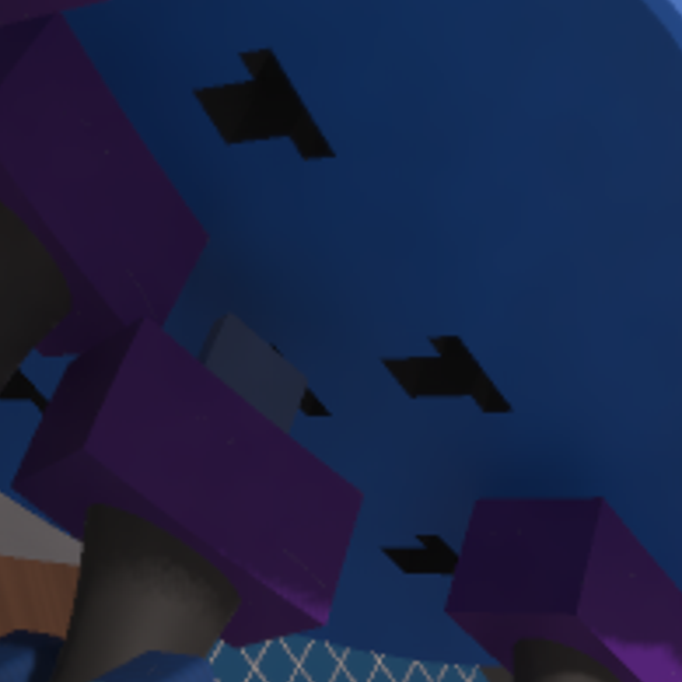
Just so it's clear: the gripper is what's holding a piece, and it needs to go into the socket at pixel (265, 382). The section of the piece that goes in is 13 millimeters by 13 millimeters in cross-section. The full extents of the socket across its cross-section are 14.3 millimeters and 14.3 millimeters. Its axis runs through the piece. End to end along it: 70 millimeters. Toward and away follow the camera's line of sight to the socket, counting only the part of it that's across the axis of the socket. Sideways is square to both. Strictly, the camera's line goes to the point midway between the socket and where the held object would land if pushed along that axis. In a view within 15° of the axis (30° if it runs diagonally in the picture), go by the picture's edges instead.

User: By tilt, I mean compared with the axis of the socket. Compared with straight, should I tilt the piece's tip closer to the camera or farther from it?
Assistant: Closer to the camera.
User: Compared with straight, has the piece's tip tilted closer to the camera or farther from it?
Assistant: Farther from the camera.
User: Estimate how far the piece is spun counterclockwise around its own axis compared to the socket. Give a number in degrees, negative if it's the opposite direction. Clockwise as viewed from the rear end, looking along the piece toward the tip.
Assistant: +17.6
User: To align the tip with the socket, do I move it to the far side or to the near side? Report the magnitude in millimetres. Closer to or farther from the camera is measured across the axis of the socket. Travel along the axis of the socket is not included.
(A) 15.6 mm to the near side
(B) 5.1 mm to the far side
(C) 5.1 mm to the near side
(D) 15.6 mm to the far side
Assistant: D
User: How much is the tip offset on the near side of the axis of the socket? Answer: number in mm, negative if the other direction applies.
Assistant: +15.6
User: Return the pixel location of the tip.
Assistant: (242, 358)
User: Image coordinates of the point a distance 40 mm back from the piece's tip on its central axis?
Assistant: (131, 652)
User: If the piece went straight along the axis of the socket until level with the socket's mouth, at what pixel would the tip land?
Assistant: (263, 313)
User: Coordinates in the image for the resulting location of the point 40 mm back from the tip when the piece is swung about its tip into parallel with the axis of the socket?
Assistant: (122, 652)
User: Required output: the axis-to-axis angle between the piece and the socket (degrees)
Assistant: 2.7°
